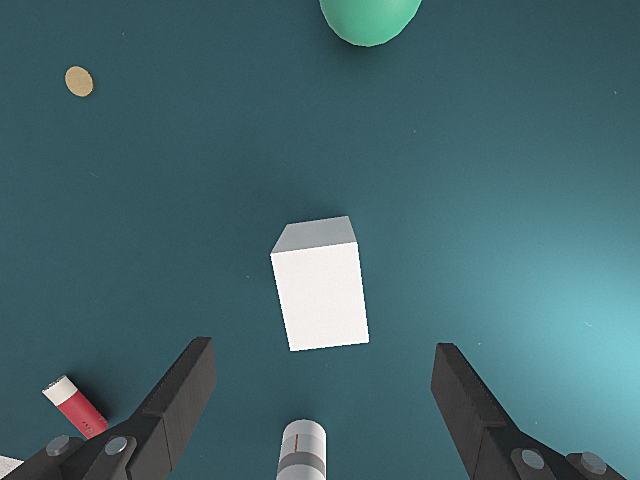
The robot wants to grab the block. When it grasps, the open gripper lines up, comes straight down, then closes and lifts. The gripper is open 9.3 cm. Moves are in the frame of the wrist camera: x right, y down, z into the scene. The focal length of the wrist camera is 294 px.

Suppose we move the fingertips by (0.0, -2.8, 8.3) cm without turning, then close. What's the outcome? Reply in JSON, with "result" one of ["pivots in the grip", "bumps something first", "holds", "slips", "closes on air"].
{"result": "holds"}

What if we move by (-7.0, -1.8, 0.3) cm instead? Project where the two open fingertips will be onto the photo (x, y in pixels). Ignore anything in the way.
(58, 317) and (269, 322)

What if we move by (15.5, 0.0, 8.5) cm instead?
(473, 312) and (605, 315)

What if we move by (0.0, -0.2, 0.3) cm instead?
(217, 354) and (429, 359)

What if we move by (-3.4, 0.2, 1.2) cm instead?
(152, 354) and (349, 359)

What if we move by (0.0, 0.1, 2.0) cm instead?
(229, 346) and (417, 351)

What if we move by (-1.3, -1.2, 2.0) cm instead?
(203, 319) and (390, 324)

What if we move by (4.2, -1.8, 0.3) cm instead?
(312, 316) and (525, 321)

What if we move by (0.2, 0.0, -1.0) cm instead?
(210, 370) and (446, 376)
